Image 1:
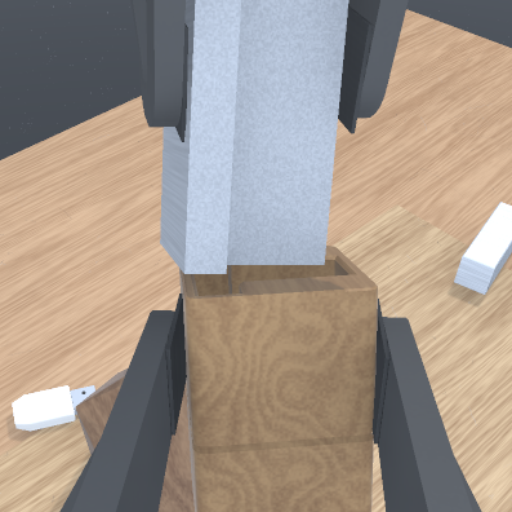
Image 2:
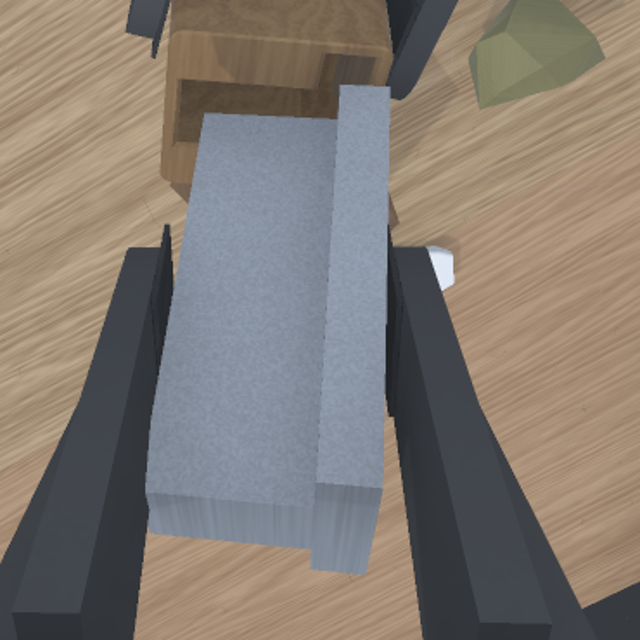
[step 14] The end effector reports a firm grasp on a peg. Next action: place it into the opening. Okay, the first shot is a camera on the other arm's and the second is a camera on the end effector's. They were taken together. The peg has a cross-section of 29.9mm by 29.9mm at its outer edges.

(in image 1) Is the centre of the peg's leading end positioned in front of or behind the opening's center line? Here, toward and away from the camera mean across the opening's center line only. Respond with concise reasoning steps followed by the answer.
Image 1: tip at [243, 257], opening at [269, 269]
Image 2: tip at [293, 146], opening at [268, 121]
Let g be the gap along the axis, d the offset away from image 1's camera, and s the offset to the right in image 1
s ≈ -5.2 mm
In image 1 it looks 2.5 mm out along the axis: 0.97 g + 0.25 d = 2.5
In image 2 it looks 4.4 mm out along the axis: 0.7 g + 0.68 d - 0.19 s = 4.4
Solving: g = 1.7 mm, d = 3.2 mm
Answer: Behind

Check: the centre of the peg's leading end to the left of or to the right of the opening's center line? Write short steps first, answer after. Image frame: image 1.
Tip at [243, 257], opening at [269, 269]
Gap along the axis ≈ 1.7 mm
Pushed straight in, it lands at [243, 265]
Its miss has a component of 25.7 px to the left
Scale that way ≈ 4.92 px/mm
Offset = 25.7 / 4.92 = 5.2 mm
Answer: Left

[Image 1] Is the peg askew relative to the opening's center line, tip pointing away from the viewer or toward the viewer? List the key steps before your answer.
If it were straight, the peg would be seen about 76° from end-on
It's seen about 79° from end-on
Its back end leans 79 - 76 = 3° away from the viewer, so its tip points toward the viewer
Answer: Toward

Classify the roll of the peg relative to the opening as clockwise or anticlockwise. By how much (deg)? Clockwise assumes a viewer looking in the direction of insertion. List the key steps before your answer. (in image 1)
Across its tip, its midline runs from [171, 257] to [312, 257]
Matched to the opening, that would run from [170, 255] to [314, 259]
So it's rolled about 8° anticlockwise
Answer: 8° anticlockwise

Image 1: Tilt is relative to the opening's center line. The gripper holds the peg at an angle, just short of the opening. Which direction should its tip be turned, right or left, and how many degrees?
Right, 5 degrees

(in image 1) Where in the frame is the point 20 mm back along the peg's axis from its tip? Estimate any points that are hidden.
[249, 157]

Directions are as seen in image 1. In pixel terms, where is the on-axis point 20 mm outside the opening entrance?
[267, 168]

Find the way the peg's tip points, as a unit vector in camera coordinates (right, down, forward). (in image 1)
[-0.05, 0.96, 0.28]

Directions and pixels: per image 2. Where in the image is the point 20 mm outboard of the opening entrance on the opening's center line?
[270, 212]

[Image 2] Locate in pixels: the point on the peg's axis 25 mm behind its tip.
[282, 265]

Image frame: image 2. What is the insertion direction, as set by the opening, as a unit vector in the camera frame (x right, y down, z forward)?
[0.03, -0.78, 0.62]

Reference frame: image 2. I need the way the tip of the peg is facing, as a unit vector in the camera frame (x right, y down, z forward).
[0.12, -0.79, 0.60]

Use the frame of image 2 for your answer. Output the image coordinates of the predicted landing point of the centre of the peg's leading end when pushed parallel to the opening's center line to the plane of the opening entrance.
[293, 139]

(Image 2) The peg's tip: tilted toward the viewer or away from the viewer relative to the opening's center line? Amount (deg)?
1° toward
